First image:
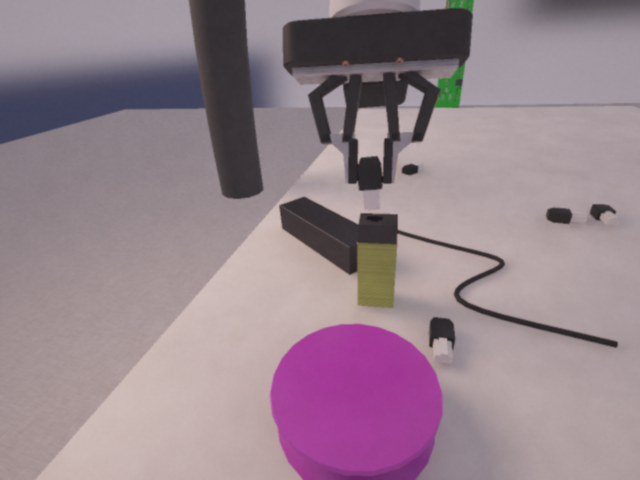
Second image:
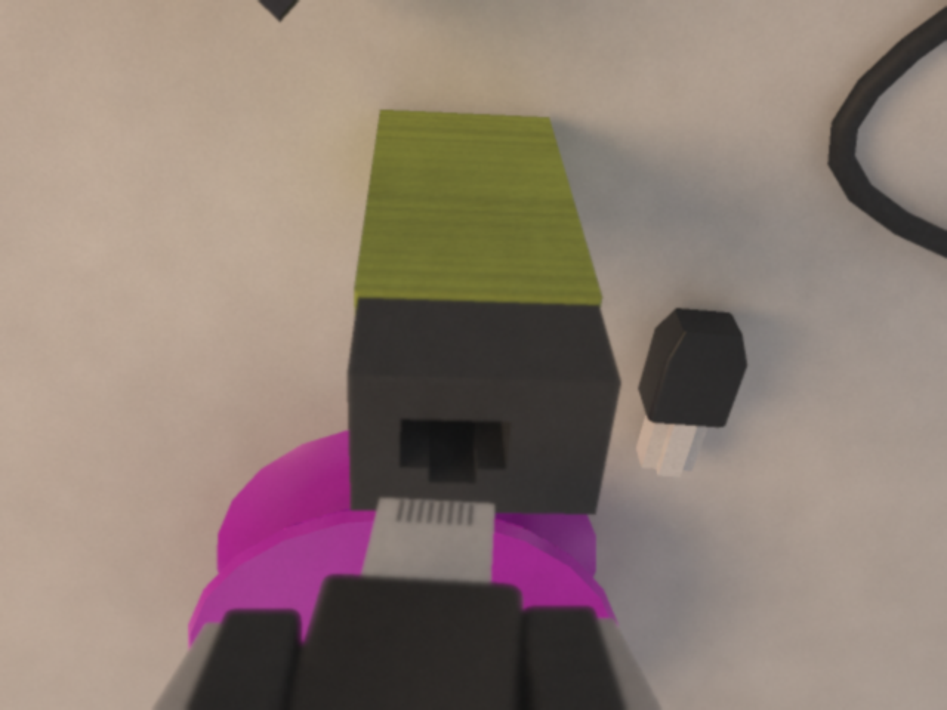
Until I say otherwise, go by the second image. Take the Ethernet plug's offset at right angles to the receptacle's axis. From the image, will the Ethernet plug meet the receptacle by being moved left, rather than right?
No
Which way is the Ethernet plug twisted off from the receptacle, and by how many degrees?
Counterclockwise, 2°
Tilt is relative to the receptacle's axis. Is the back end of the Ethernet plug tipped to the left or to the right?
left
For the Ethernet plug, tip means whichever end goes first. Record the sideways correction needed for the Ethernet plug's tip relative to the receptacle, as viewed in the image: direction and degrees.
Left, 5°
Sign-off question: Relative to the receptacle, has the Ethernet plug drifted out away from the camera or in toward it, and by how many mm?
Out away from the camera, 3 mm
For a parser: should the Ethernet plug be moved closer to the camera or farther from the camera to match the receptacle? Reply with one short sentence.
It should be moved closer to the camera.
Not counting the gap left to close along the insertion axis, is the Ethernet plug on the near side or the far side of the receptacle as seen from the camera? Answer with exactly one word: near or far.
far
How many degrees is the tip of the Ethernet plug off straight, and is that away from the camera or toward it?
9°, away from the camera
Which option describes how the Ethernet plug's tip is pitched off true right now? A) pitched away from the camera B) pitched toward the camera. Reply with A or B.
A
